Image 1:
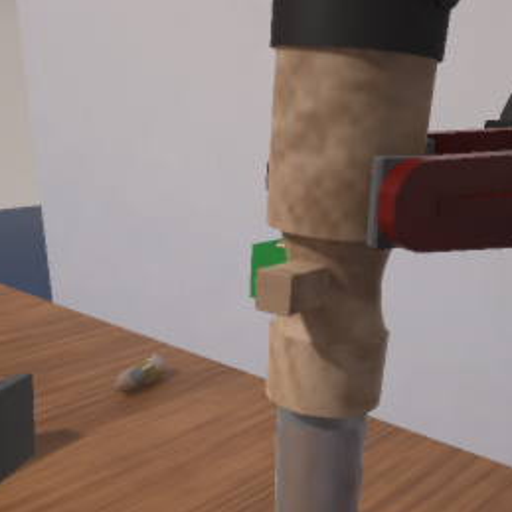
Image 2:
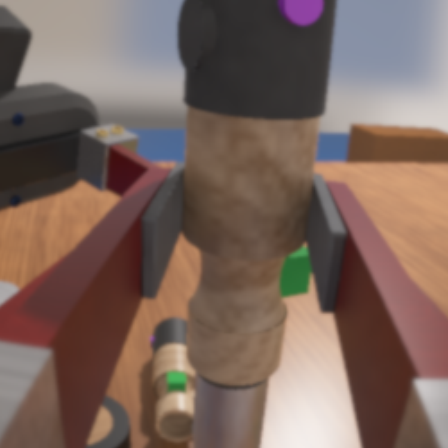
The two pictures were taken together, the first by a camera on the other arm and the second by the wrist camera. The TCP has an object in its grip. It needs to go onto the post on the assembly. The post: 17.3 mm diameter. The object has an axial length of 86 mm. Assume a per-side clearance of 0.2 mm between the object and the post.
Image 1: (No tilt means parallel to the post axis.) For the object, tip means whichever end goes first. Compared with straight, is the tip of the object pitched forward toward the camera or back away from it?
The tip is pitched forward toward the camera.
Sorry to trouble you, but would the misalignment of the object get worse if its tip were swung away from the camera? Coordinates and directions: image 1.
No
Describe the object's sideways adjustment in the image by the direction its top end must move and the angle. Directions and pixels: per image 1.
Left, 2°
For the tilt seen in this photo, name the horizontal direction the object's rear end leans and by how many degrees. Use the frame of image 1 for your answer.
Right, 2°
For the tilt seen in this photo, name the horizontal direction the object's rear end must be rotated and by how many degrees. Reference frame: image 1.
Left, 2°
